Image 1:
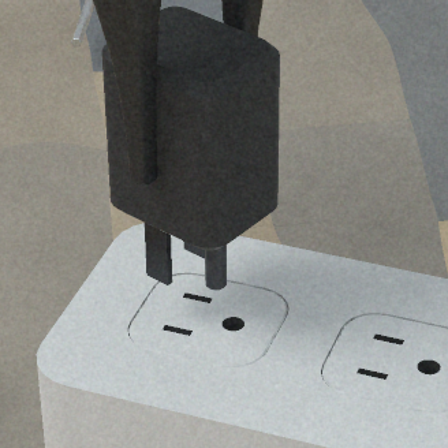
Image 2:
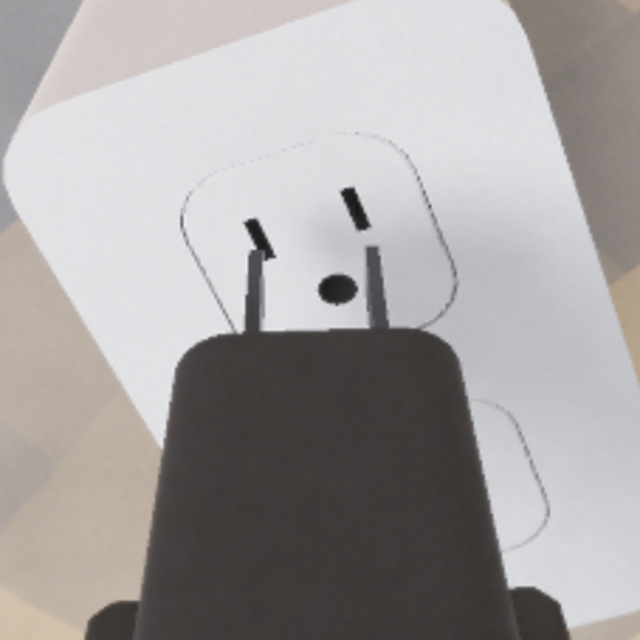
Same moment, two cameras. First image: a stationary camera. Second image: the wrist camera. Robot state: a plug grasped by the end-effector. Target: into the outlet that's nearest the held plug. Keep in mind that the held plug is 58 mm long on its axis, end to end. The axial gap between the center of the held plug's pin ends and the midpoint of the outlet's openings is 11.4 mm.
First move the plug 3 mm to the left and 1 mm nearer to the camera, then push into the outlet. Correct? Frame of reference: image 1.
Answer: Not yet. That move goes the wrong way. Turn the plug 19° anticlockwise, as seen from its rear end. Move the plug 3 mm to the right and 1 mm nearer to the camera. Then push it straight in.
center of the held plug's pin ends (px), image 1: (195, 275)
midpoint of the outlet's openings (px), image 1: (208, 318)
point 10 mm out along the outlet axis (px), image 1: (208, 283)
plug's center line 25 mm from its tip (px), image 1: (193, 181)
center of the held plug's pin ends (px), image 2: (315, 304)
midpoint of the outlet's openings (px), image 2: (321, 255)
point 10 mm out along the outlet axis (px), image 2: (324, 313)
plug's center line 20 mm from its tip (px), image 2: (320, 460)
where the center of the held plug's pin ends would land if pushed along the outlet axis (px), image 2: (313, 237)
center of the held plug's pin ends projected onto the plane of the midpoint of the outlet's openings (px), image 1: (196, 315)
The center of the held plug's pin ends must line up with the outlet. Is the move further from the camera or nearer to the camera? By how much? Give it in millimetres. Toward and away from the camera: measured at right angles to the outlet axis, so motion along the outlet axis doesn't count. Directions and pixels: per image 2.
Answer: 3 mm further
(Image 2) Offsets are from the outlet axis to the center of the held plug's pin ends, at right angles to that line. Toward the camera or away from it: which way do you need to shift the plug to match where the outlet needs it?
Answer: Away
